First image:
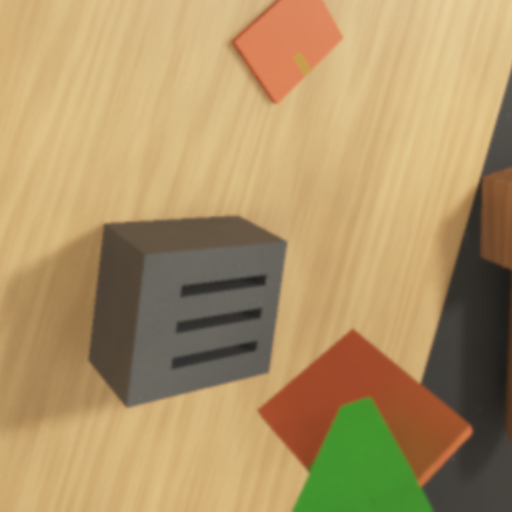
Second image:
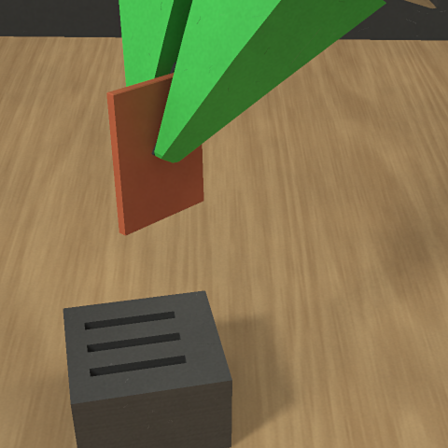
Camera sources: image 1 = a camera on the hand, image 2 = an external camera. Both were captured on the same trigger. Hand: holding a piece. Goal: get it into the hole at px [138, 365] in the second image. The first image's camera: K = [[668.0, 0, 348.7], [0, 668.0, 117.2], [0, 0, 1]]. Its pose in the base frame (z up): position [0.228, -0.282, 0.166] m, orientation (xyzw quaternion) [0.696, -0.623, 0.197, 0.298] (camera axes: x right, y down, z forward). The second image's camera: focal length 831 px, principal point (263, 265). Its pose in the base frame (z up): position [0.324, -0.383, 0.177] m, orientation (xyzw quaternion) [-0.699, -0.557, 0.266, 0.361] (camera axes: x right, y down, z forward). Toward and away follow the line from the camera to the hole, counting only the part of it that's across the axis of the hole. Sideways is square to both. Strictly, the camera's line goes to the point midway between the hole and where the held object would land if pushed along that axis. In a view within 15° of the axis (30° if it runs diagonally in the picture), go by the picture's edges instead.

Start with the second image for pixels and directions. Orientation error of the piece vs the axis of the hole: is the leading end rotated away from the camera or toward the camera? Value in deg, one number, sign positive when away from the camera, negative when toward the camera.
-6.9
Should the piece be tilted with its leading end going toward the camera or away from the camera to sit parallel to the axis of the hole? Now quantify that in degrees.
6.9 degrees away
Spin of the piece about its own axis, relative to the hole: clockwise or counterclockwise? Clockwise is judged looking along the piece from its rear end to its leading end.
Counterclockwise
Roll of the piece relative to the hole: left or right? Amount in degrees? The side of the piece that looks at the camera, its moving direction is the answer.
34.2 degrees right
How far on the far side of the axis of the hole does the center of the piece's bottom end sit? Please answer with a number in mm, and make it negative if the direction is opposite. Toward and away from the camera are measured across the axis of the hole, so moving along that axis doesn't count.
0
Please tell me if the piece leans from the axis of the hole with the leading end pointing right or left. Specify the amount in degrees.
0.4 degrees right
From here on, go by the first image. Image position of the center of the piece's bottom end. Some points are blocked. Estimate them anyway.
(307, 370)
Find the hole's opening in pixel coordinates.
(225, 285)
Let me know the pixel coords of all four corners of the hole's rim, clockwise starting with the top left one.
(181, 285), (266, 274), (265, 285), (180, 297)
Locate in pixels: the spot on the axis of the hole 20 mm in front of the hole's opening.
(269, 315)
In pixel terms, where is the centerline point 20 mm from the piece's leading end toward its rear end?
(373, 434)
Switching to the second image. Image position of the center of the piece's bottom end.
(163, 216)
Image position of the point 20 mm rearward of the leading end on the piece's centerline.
(158, 134)
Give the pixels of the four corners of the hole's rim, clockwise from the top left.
(89, 368), (184, 355), (186, 362), (90, 376)
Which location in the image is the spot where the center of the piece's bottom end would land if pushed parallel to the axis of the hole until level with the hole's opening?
(170, 363)
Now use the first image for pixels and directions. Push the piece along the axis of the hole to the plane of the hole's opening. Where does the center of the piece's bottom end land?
(196, 286)
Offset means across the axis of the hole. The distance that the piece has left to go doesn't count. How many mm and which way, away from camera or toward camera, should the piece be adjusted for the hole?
7 mm away from the camera.
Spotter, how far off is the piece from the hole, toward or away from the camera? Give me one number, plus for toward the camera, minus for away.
+7 mm
